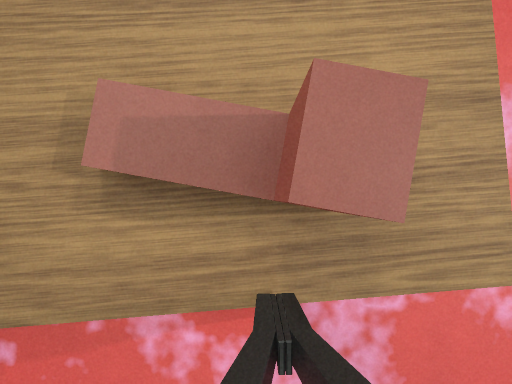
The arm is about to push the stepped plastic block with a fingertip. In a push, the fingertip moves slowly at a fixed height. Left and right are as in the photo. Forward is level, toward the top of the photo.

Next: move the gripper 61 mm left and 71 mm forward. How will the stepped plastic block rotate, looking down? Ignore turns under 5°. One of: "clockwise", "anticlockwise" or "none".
clockwise

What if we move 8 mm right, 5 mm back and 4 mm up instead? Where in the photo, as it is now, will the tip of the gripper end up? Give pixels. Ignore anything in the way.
(295, 320)
